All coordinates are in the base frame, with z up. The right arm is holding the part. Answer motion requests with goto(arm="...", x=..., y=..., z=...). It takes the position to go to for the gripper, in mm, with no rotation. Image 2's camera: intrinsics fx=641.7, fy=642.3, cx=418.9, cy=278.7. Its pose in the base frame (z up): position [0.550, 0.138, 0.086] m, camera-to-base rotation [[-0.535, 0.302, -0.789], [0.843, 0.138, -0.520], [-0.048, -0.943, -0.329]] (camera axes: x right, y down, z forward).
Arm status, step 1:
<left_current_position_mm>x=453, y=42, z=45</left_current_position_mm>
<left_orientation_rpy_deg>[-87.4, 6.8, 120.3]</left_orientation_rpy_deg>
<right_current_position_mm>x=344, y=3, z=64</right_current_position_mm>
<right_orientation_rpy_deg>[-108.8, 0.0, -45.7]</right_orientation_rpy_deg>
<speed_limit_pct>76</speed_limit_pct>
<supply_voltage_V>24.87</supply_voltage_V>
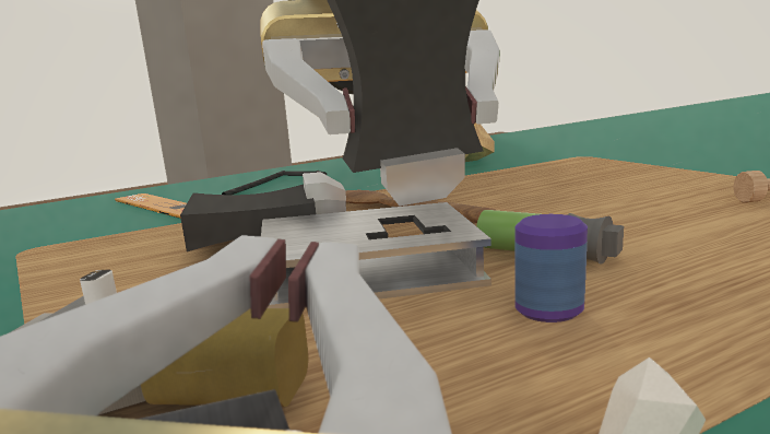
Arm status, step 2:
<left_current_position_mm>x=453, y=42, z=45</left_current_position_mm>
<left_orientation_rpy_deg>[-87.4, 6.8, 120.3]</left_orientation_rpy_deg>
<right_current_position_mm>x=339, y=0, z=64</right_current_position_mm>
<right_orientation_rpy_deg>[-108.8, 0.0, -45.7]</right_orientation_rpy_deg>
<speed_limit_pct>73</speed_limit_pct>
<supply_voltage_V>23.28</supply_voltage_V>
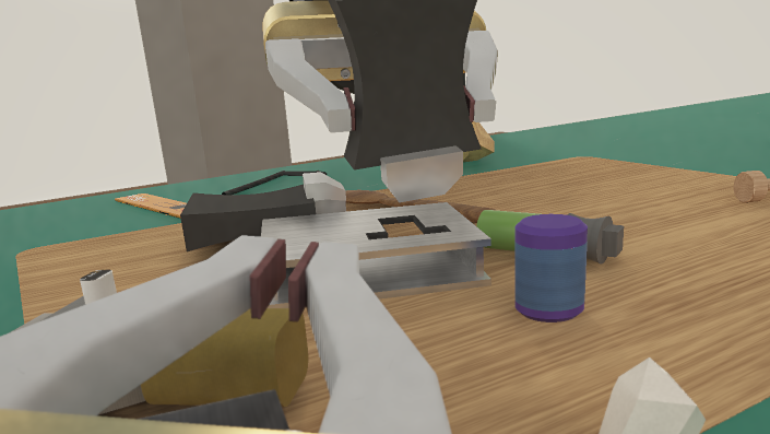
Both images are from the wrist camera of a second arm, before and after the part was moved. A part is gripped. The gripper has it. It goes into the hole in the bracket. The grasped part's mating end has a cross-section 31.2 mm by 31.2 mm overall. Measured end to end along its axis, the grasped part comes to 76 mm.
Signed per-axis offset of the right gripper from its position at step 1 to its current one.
x=-5, y=-3, z=0
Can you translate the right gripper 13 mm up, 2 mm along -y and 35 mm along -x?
goto(arm="right", x=304, y=-2, z=77)
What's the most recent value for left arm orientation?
[-87.4, 6.8, 120.3]
